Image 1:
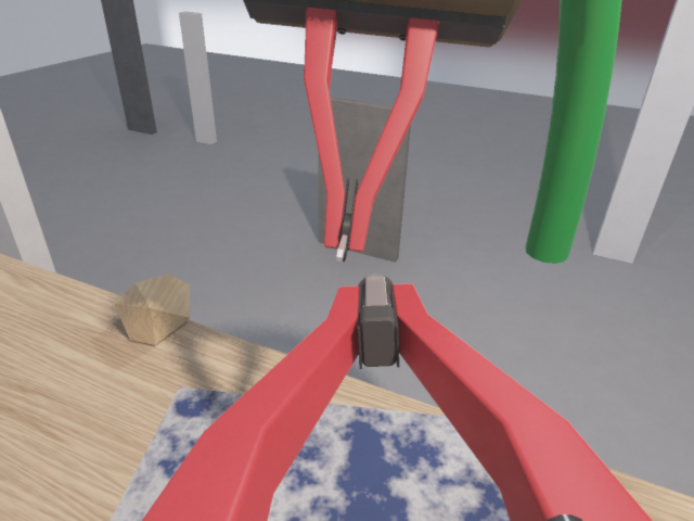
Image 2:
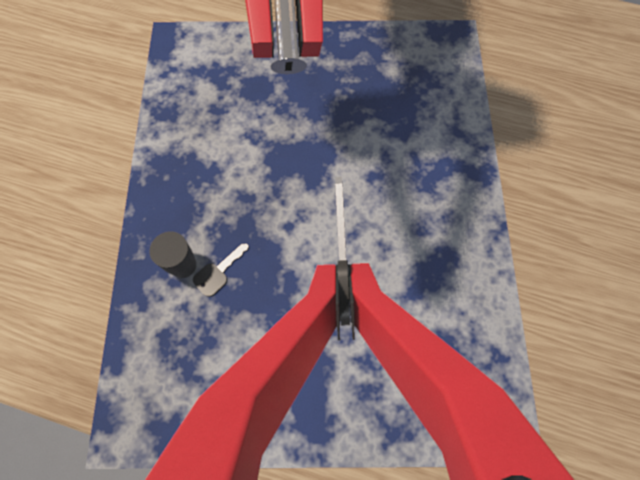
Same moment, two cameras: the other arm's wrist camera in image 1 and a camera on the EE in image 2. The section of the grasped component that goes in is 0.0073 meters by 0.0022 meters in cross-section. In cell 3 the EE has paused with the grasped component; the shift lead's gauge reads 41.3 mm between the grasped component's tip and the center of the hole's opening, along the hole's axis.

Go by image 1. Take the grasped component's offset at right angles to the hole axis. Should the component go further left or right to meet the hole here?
right
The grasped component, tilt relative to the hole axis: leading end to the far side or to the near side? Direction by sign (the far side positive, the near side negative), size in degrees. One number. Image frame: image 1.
0.0
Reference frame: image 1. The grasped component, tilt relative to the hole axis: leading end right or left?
Left
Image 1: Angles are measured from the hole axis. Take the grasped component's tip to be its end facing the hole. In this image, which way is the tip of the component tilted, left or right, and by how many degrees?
Left, 1.6 degrees
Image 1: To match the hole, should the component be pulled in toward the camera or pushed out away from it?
Pulled in
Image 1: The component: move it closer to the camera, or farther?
Closer
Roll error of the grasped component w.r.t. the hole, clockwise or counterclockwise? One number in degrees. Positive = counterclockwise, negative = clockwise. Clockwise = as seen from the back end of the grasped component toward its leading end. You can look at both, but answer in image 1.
10.9
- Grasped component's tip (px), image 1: (338, 259)
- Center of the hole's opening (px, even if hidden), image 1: (376, 292)
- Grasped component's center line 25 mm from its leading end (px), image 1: (343, 244)
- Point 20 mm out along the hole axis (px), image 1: (375, 274)
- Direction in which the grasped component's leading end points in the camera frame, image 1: [-0.07, 0.28, -0.96]
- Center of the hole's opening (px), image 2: (288, 66)
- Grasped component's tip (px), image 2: (338, 177)
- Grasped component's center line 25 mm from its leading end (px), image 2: (342, 247)
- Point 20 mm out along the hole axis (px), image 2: (292, 120)
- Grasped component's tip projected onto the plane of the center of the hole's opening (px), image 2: (330, 64)
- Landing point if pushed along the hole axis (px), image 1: (332, 292)
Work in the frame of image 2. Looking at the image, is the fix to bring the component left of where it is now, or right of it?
The fix is to bring it left.
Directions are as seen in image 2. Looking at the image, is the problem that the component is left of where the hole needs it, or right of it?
It's right of it.
